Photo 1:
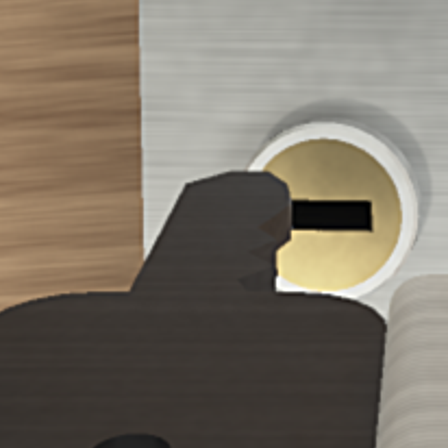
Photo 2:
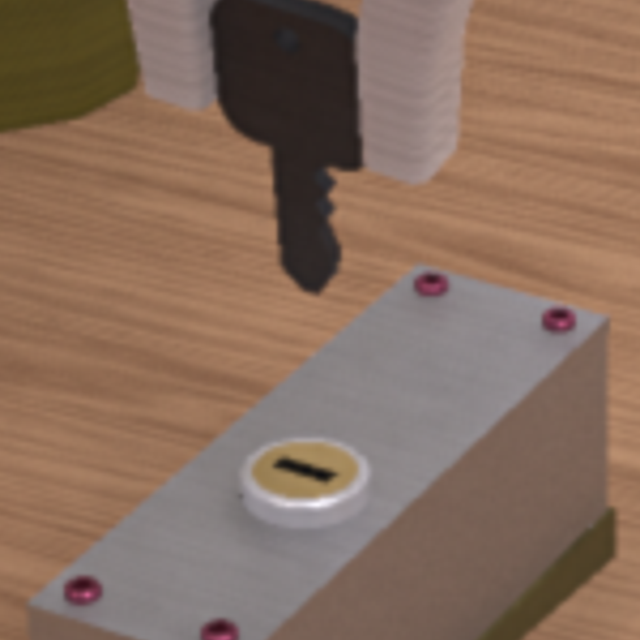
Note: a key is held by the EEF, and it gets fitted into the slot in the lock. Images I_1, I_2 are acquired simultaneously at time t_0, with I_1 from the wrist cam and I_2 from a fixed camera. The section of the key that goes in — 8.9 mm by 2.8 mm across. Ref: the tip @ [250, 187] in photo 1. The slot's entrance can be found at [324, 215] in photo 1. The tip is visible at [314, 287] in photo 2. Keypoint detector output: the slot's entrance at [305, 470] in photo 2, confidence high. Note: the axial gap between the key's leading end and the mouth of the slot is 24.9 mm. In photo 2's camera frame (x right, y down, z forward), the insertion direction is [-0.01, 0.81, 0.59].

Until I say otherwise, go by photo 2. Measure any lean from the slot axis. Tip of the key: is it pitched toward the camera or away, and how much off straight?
Away, 10.5°
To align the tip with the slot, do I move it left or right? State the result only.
Left
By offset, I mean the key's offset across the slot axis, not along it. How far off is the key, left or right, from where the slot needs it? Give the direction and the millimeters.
2.2 mm right
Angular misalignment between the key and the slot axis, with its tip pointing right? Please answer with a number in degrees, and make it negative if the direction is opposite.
+2.0
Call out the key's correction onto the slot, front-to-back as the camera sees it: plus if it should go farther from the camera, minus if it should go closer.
-7.0 mm
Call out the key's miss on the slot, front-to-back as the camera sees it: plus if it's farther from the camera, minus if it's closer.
+7.0 mm
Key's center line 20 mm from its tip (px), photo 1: [208, 293]
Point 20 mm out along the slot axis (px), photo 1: [286, 262]
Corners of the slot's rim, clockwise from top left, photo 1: [277, 198], [372, 200], [372, 232], [277, 230]
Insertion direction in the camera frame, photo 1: [0.07, -0.12, 0.99]
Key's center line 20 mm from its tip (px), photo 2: [305, 172]
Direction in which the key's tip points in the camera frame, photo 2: [0.01, 0.69, 0.73]
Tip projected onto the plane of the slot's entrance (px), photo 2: [319, 443]
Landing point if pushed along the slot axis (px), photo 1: [305, 141]
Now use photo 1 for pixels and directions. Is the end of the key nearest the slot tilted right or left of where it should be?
left
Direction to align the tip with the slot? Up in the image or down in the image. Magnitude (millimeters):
Down, 7.1 mm
